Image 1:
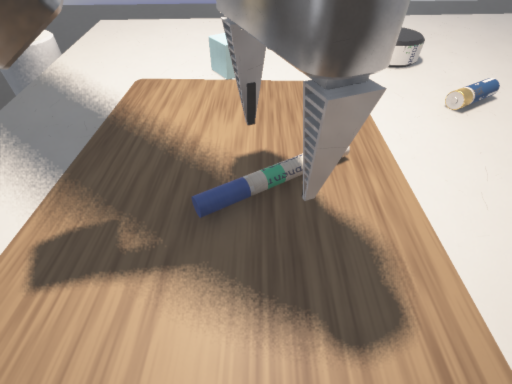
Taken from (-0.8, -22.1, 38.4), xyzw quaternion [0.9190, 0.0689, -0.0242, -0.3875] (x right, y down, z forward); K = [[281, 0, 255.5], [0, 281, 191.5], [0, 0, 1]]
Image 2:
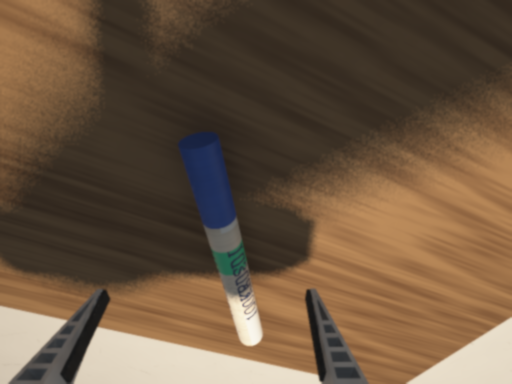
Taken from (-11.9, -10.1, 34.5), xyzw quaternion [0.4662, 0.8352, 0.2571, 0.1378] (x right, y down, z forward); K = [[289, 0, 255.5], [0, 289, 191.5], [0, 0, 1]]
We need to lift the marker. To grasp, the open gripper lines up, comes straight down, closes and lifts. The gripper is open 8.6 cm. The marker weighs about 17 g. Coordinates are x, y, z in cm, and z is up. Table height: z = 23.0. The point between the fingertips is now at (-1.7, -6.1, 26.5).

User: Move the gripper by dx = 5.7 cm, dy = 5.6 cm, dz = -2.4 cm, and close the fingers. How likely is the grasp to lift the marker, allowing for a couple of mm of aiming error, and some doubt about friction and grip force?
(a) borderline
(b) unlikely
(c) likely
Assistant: a

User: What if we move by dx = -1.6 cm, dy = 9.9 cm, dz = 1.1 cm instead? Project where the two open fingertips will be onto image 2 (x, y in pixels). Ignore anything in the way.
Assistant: (315, 361) and (491, 360)

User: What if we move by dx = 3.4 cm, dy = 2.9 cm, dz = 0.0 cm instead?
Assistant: (145, 347) and (309, 346)
